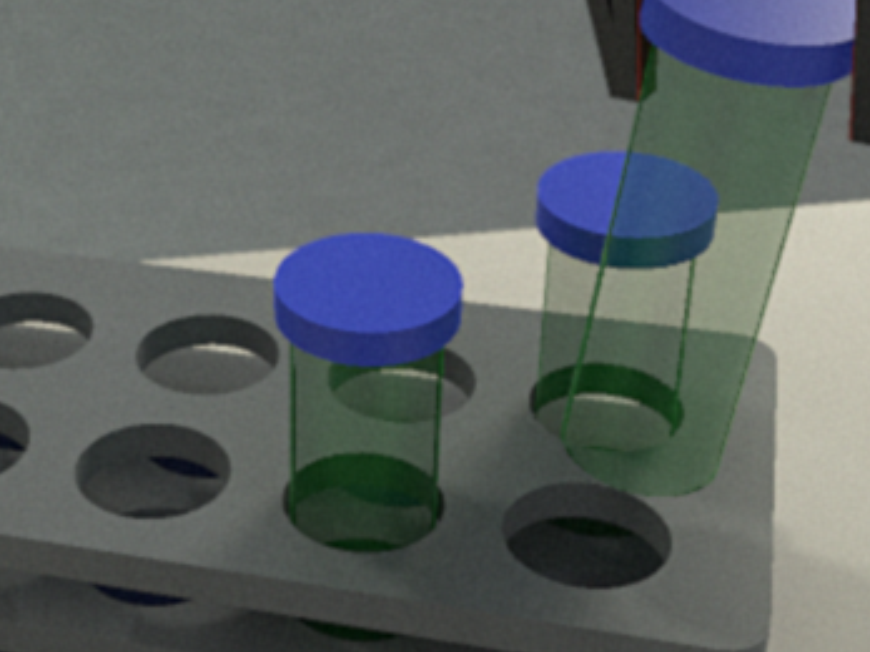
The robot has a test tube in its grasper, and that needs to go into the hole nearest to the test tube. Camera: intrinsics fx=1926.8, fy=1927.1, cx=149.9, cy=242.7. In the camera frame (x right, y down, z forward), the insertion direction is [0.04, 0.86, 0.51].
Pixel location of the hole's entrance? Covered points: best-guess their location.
(586, 533)
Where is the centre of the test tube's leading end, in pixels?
(638, 451)
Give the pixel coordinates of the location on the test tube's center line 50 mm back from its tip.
(712, 170)
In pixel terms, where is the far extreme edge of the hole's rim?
(592, 483)
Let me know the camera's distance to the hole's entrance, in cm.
31.9 cm
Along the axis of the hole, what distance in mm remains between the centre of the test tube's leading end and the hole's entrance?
18 mm
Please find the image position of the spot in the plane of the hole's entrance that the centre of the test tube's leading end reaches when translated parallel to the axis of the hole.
(627, 543)
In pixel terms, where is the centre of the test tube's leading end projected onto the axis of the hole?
(595, 442)
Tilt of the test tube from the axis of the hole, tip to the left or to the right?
left
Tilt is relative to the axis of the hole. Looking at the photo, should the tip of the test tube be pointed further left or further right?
It should be pointed further right.
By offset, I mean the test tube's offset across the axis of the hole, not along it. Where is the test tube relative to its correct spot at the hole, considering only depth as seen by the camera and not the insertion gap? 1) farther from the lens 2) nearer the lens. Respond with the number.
2
